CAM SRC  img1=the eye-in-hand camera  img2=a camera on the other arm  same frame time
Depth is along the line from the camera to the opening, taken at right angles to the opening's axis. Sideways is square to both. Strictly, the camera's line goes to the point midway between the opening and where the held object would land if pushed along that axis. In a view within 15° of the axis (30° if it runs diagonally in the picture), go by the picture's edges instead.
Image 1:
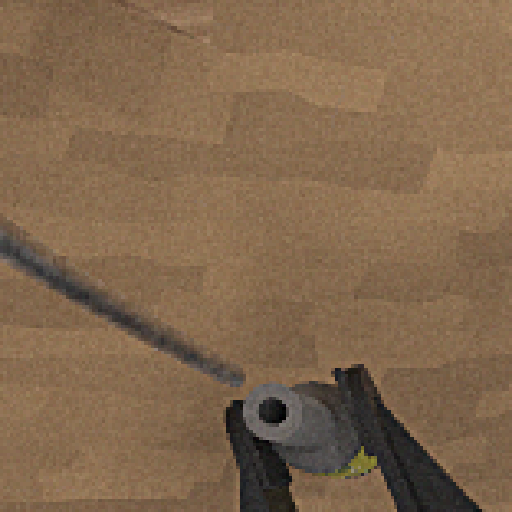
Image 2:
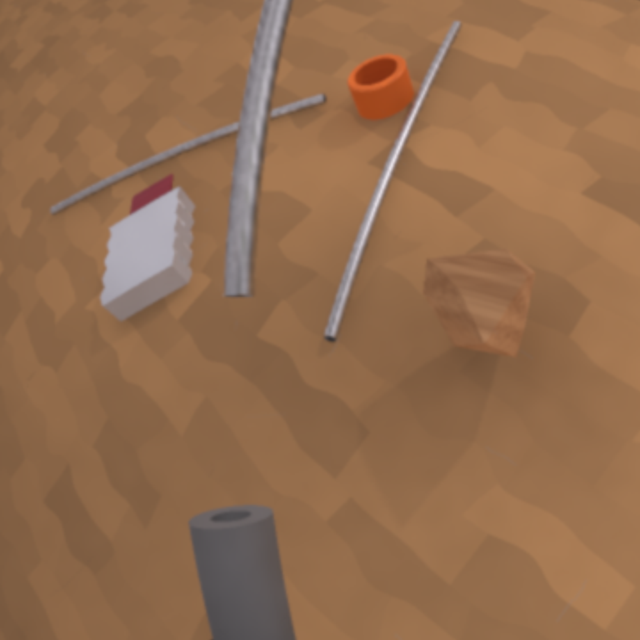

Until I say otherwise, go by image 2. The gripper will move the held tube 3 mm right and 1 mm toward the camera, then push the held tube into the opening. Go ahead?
No. That move goes the wrong way. Shift the held tube 3 mm left and 1 mm toward the camera. Then push it straight in.
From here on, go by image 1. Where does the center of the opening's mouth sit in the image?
(272, 411)
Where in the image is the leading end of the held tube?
(233, 376)
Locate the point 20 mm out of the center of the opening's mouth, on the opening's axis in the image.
(243, 400)
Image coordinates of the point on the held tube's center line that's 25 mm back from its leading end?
(190, 352)
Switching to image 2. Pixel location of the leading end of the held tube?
(239, 295)
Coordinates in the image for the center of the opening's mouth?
(230, 516)
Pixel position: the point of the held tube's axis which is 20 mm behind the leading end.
(252, 140)
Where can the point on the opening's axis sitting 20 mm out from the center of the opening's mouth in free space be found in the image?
(215, 352)
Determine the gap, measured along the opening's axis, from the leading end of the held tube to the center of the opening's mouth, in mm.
27
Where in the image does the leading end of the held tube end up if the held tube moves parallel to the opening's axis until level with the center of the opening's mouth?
(253, 510)
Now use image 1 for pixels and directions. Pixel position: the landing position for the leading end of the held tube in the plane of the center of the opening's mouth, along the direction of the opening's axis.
(274, 394)
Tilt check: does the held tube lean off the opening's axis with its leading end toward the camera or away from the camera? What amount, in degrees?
1° away
